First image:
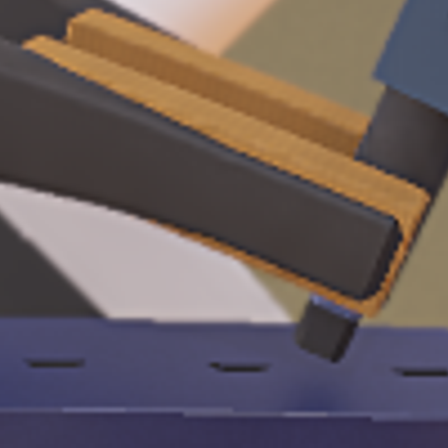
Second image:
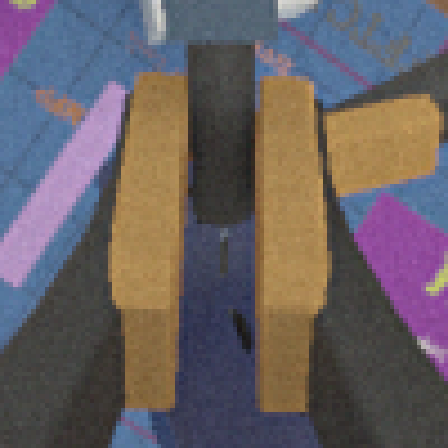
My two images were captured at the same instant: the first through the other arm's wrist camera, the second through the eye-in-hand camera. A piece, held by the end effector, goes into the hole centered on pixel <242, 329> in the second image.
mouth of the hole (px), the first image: (239, 367)
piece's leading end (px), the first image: (314, 353)
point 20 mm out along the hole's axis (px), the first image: (247, 194)
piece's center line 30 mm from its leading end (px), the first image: (428, 107)
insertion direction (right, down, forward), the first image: [-0.07, 0.83, 0.56]
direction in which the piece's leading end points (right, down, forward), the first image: [-0.37, 0.75, 0.55]
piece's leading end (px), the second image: (224, 266)
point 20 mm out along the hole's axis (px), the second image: (248, 220)
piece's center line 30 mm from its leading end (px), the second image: (221, 36)
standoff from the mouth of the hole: 2.1 mm
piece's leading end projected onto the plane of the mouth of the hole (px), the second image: (224, 277)
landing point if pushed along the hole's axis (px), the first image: (313, 370)

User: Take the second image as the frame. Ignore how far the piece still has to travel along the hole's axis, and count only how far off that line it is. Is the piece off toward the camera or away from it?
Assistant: away

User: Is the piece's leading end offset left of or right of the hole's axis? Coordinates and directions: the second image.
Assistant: left

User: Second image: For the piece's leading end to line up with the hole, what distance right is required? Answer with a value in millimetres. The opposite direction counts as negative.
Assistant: 2.4

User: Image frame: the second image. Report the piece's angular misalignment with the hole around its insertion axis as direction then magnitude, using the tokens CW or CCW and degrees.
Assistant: CW 17

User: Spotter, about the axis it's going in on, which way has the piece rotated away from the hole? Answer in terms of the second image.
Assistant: Clockwise

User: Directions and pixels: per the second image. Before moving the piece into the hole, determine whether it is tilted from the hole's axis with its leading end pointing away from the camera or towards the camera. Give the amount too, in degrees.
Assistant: towards, 18°

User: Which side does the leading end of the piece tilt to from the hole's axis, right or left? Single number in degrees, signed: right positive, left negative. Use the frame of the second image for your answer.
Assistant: 3

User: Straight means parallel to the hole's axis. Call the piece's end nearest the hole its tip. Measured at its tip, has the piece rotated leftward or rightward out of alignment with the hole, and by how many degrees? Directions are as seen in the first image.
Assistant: Leftward, 18°

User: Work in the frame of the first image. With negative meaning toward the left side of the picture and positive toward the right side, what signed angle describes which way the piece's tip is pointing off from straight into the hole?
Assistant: -18°
